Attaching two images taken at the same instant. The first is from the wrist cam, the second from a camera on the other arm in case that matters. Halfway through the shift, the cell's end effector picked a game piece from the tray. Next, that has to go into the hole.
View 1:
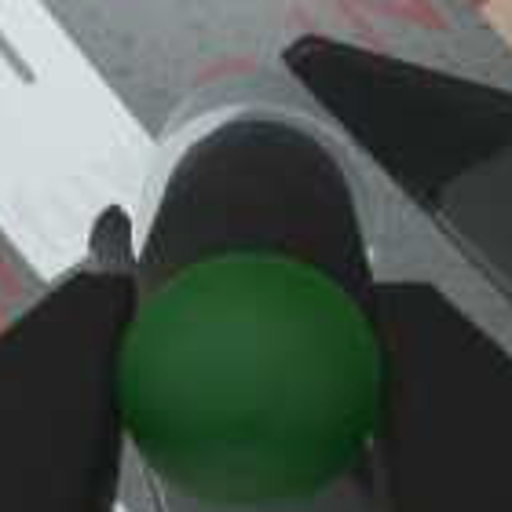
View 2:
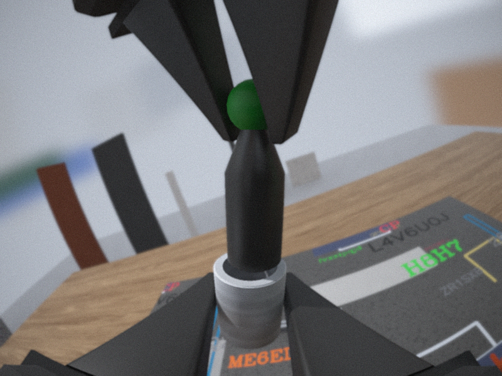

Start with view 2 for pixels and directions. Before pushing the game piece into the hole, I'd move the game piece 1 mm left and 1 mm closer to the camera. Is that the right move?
Yes. It's already straight, so go ahead.
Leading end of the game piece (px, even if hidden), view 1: [256, 210]
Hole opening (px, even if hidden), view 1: [256, 227]
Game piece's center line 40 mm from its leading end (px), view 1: [249, 392]
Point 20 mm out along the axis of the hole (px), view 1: [253, 300]
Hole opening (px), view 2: [249, 264]
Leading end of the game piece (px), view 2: [254, 258]
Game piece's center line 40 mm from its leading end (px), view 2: [254, 99]
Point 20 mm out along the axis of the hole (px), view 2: [249, 191]
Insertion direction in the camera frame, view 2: [0.00, 0.97, 0.24]
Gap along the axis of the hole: 1 mm
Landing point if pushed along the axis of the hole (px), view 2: [254, 262]
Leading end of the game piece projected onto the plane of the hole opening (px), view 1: [257, 207]
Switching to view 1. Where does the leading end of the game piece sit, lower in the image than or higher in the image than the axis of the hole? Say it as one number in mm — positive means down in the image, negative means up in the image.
-2
